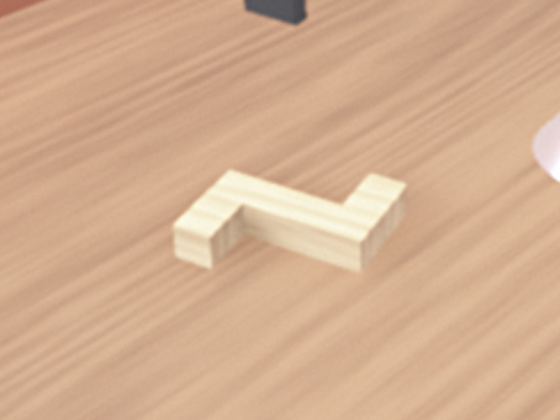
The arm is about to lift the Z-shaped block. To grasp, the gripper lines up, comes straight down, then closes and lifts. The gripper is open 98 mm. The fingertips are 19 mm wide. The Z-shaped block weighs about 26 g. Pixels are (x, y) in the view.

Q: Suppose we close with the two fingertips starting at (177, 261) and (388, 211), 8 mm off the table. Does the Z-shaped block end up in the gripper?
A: No
